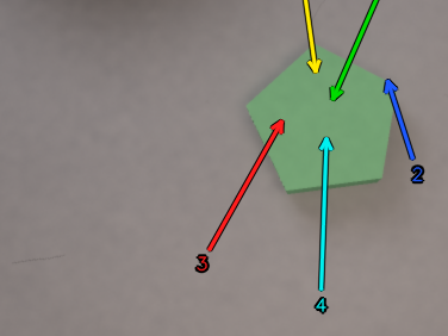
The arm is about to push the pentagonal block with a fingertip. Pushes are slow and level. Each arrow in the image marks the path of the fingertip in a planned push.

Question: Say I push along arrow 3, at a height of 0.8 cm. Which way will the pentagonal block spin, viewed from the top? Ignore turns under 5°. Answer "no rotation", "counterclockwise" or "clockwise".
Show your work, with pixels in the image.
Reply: The push goes from [209, 249] to [281, 121].
In the image, it goes mostly up.
The center of mass is at [324, 124].
The push's line passes left of the center of mass.
Pushing up, left of the center of mass, turns it clockwise.
Answer: clockwise
